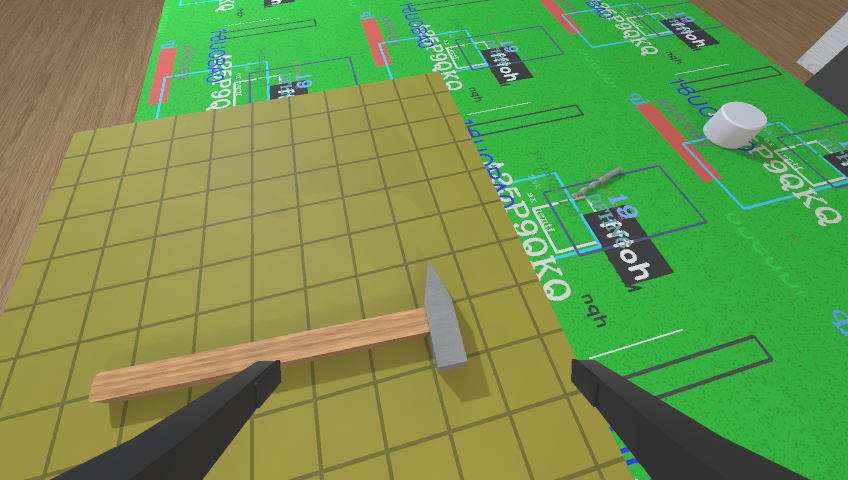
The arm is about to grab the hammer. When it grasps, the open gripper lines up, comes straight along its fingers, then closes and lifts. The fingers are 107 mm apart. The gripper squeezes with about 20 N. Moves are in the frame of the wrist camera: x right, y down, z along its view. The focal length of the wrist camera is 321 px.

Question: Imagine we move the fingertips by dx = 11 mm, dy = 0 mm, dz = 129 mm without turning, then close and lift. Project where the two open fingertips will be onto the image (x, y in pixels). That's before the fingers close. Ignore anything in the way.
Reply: [369, 302] and [508, 301]

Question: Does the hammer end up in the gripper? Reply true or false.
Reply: true

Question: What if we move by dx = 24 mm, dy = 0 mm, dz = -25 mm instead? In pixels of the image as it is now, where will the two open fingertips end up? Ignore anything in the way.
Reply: [324, 405] and [691, 404]

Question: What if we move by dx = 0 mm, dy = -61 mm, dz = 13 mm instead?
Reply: [294, 210] and [556, 208]

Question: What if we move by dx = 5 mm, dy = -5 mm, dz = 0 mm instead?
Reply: [293, 358] and [583, 356]

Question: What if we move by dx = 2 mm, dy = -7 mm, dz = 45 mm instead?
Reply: [324, 320] and [533, 319]

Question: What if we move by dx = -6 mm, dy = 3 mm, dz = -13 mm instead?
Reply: [246, 396] and [570, 395]

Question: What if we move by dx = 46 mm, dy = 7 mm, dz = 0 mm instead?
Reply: [406, 390] and [696, 388]

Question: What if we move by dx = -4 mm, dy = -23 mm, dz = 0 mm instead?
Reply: [271, 307] and [560, 306]

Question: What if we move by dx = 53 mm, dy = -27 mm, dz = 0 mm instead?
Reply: [425, 298] and [715, 296]
